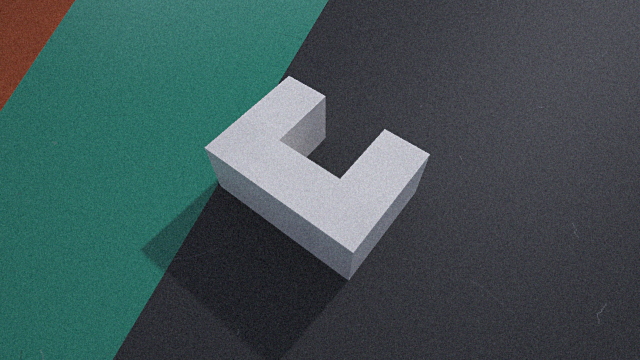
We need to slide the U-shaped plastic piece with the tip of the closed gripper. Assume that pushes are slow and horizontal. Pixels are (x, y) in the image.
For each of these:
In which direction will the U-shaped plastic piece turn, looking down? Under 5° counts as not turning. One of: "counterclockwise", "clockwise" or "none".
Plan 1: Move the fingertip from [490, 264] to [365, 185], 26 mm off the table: none
